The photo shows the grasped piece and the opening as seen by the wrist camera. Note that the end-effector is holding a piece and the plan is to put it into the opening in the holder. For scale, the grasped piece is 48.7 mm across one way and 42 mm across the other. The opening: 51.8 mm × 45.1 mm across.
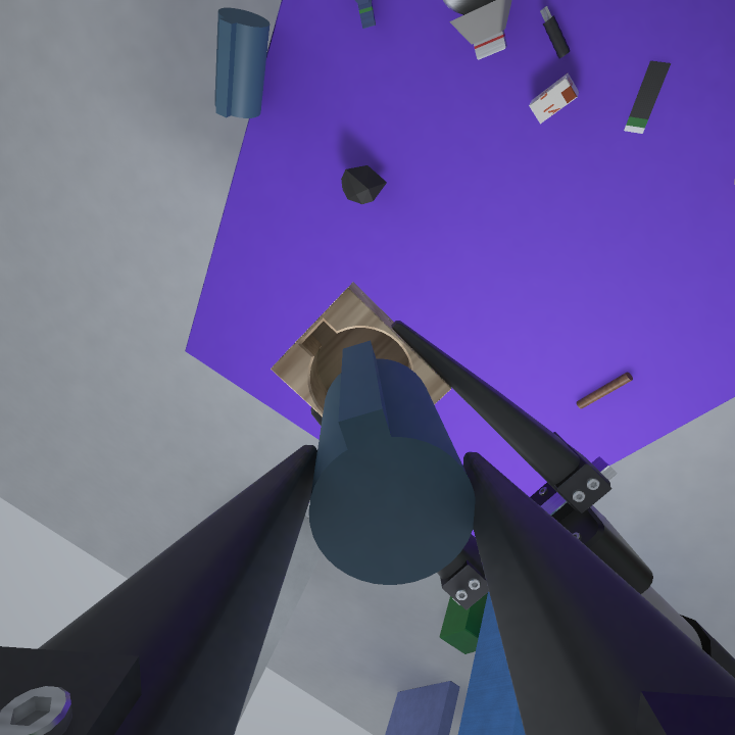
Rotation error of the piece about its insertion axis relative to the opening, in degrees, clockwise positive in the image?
+28.8

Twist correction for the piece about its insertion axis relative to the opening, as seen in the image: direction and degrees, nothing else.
counterclockwise 28.8°

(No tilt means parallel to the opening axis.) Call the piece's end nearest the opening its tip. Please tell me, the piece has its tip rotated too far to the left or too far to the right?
Too far to the left.

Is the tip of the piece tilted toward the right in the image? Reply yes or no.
no

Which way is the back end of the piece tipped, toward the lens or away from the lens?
Away from the lens

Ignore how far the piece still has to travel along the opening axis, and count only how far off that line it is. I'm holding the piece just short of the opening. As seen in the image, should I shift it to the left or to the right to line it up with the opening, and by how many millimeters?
To the left, 7.6 mm

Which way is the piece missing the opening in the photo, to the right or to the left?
It's missing it to the right.

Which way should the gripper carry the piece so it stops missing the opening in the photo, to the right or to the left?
It should carry it to the left.

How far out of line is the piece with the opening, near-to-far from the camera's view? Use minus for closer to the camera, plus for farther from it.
+5.9 mm
